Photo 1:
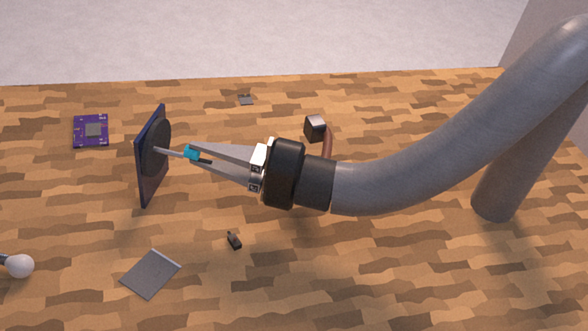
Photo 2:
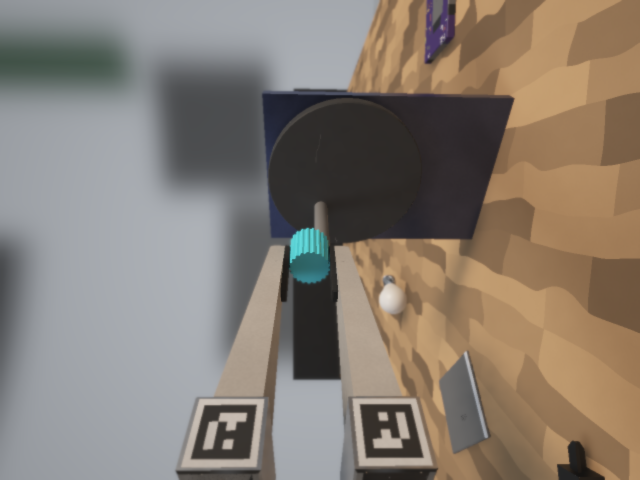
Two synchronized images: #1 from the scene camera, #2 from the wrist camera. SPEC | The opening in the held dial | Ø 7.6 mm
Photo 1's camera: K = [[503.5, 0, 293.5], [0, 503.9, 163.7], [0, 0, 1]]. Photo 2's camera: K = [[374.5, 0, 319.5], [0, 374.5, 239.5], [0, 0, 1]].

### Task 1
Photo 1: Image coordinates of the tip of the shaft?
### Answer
(183, 156)
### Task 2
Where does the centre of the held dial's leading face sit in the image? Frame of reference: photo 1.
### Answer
(185, 150)
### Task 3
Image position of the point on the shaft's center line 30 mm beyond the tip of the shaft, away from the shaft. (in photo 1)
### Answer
(204, 161)
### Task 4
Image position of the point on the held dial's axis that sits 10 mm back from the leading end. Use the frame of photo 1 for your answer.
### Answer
(192, 152)
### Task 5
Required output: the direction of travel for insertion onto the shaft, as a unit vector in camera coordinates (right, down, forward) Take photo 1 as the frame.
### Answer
[-0.97, -0.24, 0.07]
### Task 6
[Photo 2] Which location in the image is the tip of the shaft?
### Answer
(322, 249)
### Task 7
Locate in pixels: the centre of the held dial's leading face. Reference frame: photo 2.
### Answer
(309, 243)
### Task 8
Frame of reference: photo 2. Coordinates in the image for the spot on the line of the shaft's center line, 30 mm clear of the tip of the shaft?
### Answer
(324, 291)
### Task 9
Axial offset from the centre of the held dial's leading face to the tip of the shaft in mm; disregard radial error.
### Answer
1.9 mm
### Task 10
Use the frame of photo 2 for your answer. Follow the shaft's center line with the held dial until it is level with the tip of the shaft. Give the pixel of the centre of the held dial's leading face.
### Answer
(309, 241)
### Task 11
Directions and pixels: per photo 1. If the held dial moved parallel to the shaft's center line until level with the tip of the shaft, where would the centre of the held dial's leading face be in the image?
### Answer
(184, 150)
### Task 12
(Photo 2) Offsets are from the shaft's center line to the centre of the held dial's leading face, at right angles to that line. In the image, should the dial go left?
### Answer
No
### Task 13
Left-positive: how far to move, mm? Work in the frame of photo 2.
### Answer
-6.0 mm
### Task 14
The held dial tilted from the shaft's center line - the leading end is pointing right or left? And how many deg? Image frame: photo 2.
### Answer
0°
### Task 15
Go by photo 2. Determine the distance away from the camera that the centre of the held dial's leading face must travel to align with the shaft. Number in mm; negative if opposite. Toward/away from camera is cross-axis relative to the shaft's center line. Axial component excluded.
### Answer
+4.9
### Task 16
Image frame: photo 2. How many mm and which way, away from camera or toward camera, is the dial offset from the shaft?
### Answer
4.9 mm toward the camera.
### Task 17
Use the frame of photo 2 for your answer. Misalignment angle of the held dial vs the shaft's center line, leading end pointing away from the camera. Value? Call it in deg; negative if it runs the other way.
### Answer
-1
